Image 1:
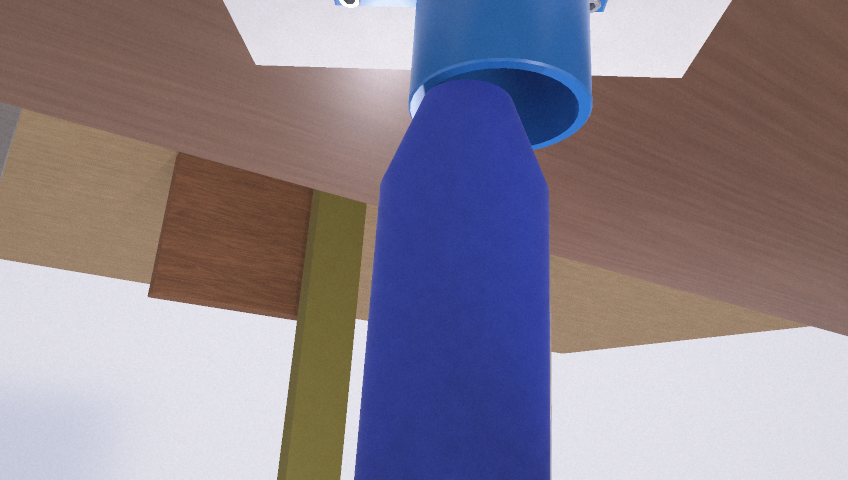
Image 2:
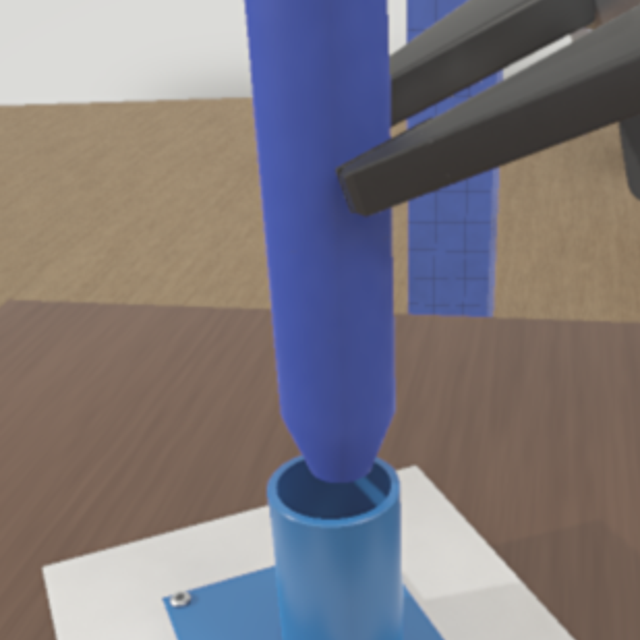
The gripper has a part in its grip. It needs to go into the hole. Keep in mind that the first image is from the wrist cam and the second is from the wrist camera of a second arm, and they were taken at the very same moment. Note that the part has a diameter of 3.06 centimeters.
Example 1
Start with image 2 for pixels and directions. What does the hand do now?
Shift the part 2.3 mm left and 7.6 mm toward the camera. Then slide it straight in.
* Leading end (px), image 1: [467, 104]
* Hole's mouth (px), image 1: [498, 113]
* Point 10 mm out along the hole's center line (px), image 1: [497, 159]
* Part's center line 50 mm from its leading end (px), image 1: [456, 369]
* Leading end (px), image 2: [340, 465]
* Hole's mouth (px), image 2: [333, 484]
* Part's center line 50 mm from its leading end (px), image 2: [331, 298]
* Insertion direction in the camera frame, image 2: [0.09, 0.86, 0.51]
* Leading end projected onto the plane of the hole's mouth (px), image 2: [341, 468]
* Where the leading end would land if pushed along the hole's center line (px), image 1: [467, 99]
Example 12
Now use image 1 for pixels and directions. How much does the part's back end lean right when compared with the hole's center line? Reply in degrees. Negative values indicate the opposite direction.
0.0
